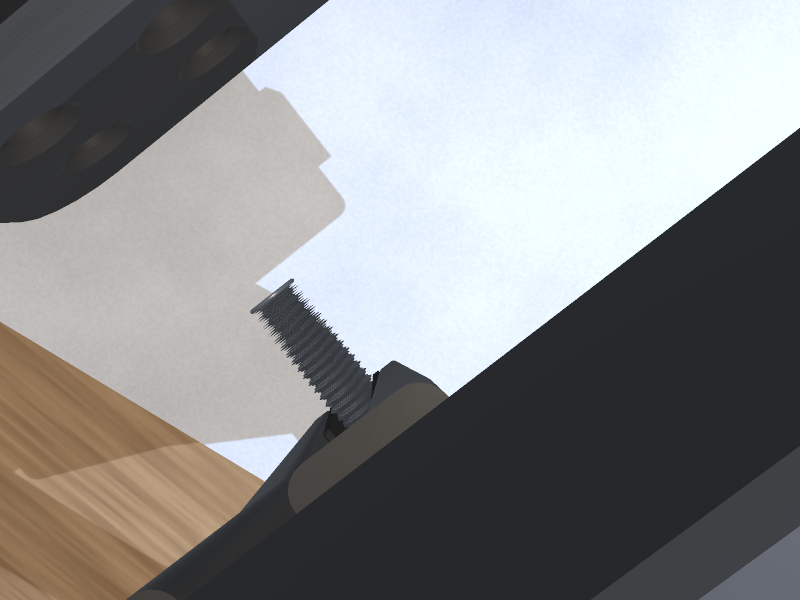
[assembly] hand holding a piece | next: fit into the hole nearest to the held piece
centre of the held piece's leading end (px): (270, 294)
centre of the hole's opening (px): (98, 147)
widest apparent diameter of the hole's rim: 62 px
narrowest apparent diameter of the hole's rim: 17 px
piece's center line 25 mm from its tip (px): (359, 403)
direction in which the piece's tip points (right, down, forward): [-0.61, -0.78, -0.11]
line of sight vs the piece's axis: 90°
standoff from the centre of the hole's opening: 38.2 mm
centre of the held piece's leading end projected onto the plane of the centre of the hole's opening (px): (129, 118)

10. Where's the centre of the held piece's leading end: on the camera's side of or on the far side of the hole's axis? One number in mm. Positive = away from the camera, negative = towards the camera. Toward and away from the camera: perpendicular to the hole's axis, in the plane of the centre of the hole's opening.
-3.1

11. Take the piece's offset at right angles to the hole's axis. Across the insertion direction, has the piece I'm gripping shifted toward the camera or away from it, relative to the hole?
It has shifted toward the camera.

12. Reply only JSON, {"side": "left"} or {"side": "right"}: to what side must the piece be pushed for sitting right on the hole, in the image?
{"side": "left"}

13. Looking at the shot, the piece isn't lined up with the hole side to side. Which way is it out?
Right
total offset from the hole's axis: 7.8 mm
